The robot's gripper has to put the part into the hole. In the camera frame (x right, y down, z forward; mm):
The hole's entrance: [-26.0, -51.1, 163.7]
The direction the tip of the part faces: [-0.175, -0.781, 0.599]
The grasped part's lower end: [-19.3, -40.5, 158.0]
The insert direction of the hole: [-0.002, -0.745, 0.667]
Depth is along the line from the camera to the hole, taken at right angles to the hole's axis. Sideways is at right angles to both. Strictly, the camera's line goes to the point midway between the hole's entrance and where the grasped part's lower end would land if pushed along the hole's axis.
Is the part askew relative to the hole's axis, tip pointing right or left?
left

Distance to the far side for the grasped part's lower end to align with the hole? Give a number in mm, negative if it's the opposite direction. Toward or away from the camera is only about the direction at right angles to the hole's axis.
-1

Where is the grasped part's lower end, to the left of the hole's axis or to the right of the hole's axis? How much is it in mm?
right, 7 mm
